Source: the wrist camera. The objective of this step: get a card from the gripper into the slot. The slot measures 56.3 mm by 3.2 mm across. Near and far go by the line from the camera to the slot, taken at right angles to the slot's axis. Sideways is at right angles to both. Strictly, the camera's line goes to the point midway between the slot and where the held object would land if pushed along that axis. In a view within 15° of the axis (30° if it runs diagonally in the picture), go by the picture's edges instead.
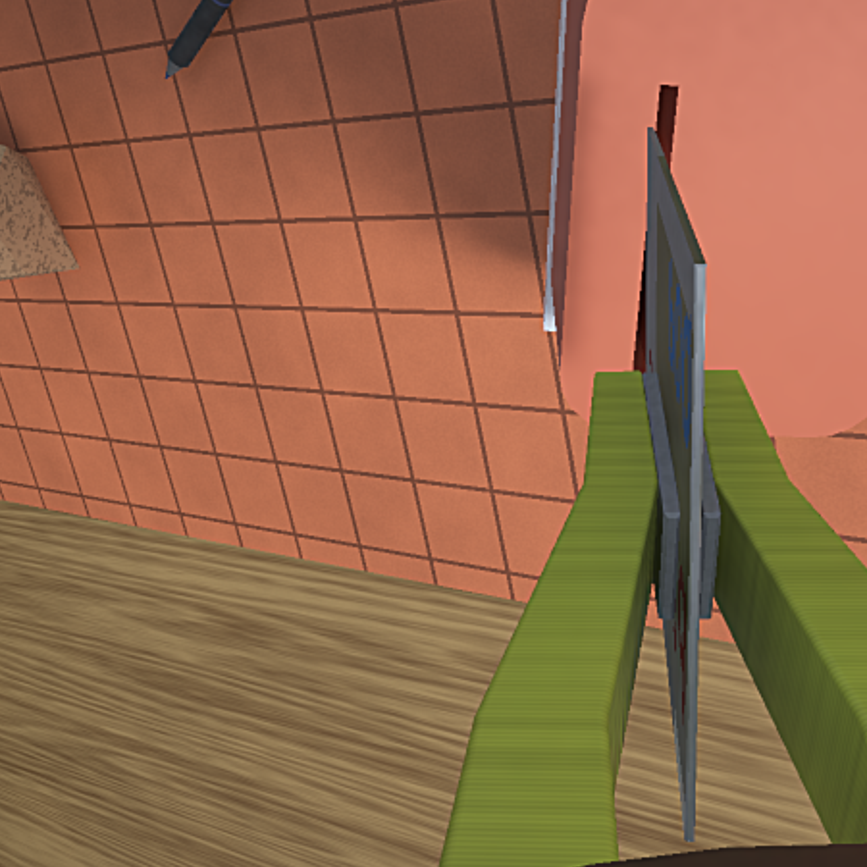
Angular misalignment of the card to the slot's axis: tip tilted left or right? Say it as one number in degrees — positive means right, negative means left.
2

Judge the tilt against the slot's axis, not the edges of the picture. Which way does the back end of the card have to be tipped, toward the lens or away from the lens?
Away from the lens

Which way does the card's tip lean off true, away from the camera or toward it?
Away

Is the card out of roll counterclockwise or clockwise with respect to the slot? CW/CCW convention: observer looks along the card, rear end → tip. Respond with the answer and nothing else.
Counterclockwise

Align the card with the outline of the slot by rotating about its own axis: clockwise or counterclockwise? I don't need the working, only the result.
Clockwise

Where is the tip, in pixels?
(649, 295)

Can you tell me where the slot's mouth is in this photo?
(654, 239)

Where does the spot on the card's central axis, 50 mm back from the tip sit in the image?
(668, 414)

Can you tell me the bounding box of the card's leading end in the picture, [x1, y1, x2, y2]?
[645, 135, 653, 443]

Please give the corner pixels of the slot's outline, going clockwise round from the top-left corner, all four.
(659, 85), (678, 85), (648, 375), (631, 375)

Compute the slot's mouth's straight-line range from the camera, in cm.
19.8 cm

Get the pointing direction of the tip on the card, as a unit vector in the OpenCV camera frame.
[0.14, -0.27, 0.95]

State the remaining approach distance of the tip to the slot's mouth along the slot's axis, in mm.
24 mm

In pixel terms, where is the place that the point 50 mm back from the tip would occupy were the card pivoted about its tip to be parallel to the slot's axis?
(701, 476)

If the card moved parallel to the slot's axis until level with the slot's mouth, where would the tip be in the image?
(632, 238)

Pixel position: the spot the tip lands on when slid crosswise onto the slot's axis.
(673, 296)
